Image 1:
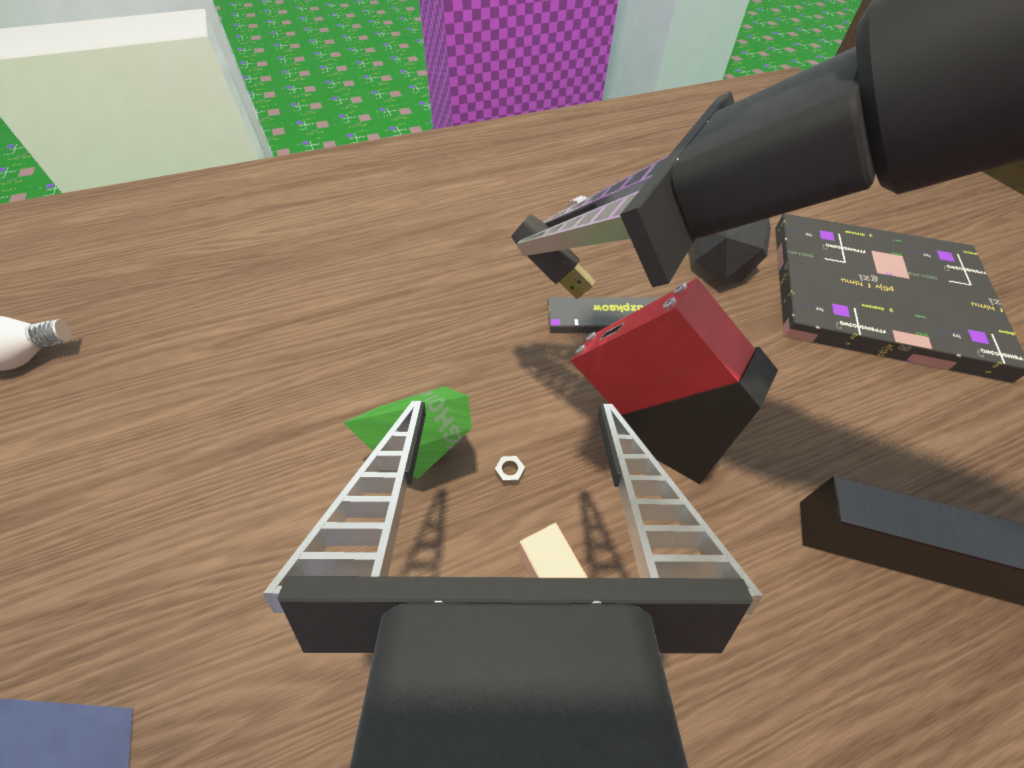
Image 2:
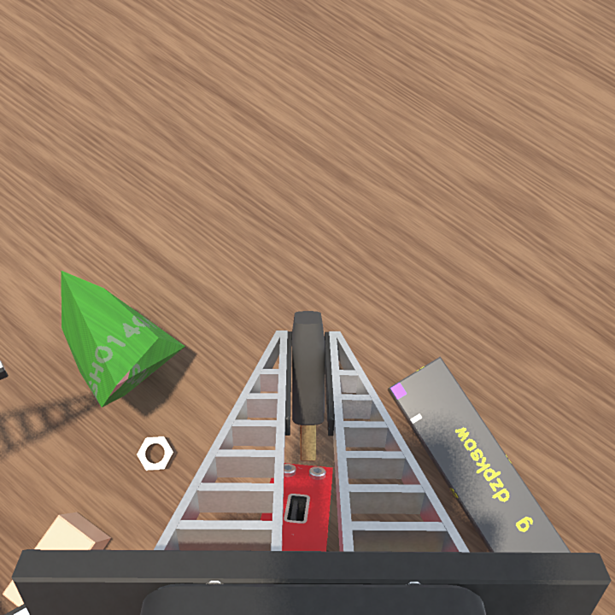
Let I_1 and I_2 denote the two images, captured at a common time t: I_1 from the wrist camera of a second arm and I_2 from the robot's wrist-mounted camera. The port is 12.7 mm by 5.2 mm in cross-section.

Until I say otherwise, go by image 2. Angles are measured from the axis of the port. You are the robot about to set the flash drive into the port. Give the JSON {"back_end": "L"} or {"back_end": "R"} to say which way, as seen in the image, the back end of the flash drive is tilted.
{"back_end": "L"}
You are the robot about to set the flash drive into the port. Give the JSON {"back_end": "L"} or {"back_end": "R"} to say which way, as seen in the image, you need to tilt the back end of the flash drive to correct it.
{"back_end": "R"}
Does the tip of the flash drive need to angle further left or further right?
Further left
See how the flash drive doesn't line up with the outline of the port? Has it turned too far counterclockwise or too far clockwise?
counterclockwise
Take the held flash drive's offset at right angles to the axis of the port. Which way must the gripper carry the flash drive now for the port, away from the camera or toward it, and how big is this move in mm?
Away from the camera, 3 mm.
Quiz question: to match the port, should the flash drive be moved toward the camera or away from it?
Away from it
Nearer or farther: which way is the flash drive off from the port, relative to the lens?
Nearer
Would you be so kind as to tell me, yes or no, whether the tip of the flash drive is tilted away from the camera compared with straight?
No
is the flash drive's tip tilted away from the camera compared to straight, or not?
no
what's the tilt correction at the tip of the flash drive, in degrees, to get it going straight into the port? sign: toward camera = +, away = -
-2°
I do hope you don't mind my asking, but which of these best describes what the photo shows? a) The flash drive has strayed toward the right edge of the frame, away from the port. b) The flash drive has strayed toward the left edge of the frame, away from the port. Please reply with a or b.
a
